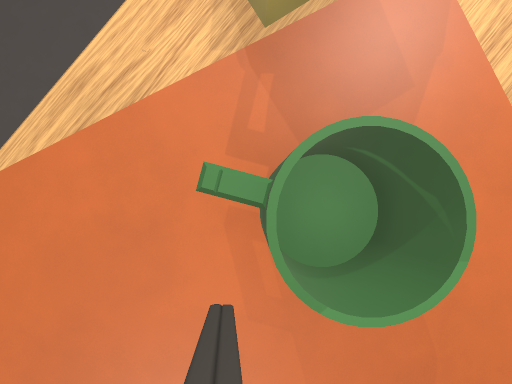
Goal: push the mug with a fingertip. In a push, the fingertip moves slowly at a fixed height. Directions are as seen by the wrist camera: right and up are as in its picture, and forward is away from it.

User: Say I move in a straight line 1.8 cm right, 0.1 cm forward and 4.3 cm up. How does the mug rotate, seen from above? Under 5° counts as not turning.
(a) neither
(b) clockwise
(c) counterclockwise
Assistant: b
